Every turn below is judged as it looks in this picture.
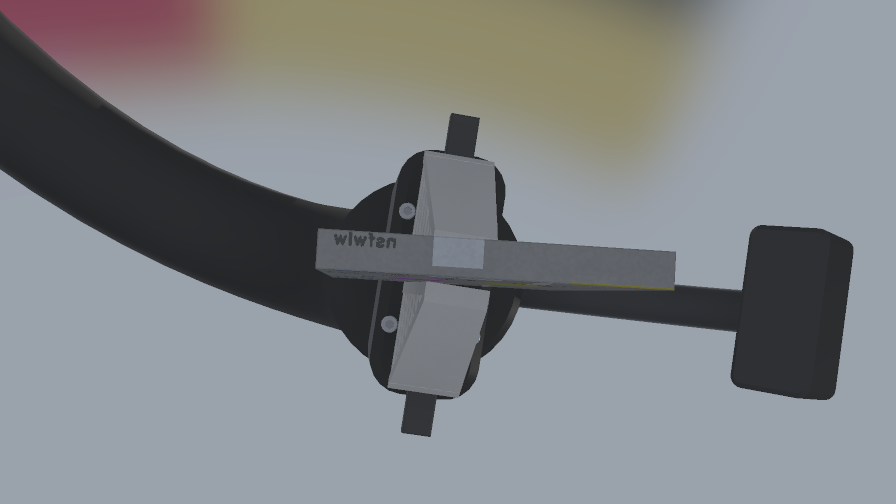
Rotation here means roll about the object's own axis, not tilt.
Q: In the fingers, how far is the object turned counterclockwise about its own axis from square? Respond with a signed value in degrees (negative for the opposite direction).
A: 5

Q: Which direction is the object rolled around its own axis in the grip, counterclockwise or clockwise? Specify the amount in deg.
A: 5° counterclockwise
